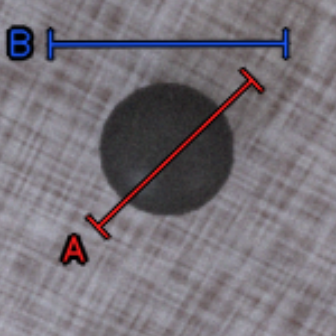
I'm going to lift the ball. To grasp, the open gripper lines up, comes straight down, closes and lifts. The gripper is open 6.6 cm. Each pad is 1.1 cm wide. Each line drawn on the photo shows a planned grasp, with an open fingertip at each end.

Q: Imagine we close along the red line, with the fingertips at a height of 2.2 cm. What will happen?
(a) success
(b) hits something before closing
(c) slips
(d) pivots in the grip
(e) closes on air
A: a
